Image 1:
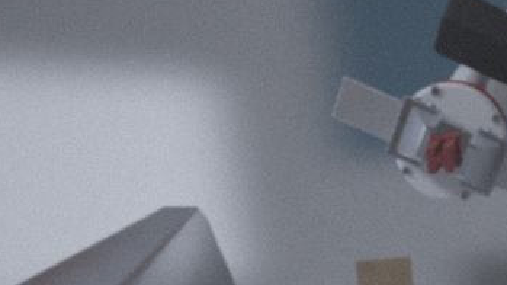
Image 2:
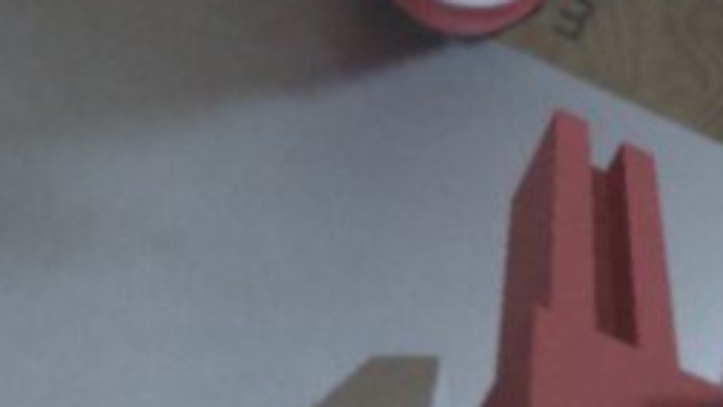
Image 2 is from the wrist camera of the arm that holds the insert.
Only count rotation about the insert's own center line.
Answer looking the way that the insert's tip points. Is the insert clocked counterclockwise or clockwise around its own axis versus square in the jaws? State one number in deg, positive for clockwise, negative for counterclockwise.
+27

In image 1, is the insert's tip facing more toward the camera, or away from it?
Toward
